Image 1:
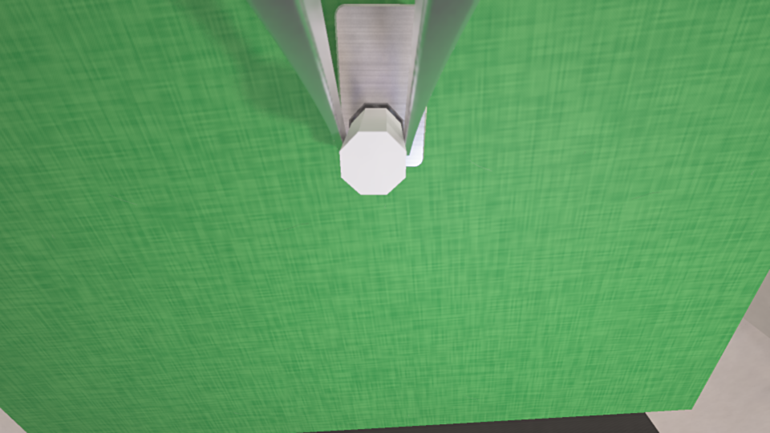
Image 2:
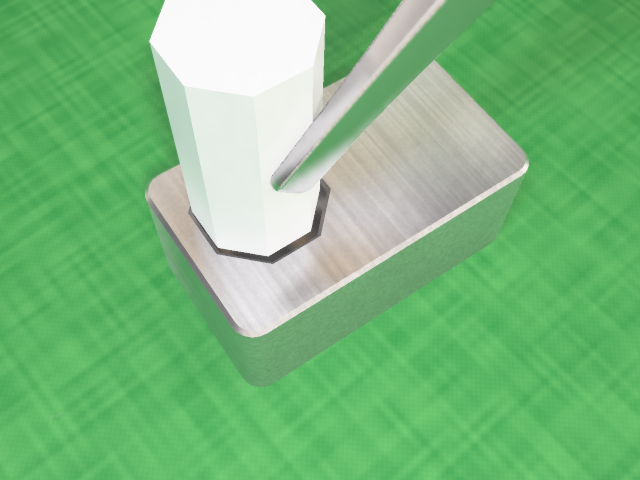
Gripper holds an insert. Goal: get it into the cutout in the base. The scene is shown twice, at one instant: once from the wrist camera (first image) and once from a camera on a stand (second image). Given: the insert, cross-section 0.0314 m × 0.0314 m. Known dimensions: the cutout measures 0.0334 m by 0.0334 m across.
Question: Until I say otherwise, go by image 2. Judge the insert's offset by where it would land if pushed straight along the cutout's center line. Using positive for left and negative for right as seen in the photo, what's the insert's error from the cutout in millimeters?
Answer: +1 mm
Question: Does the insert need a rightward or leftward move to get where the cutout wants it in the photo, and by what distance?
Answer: Rightward, 1 mm
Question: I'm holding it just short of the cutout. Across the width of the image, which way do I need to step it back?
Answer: To the right.
